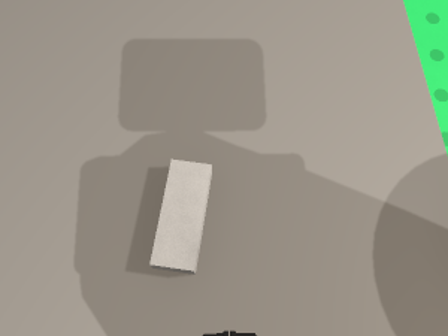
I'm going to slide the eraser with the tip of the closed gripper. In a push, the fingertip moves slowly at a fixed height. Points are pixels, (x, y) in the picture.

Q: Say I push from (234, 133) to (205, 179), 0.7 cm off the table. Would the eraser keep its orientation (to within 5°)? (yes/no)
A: yes
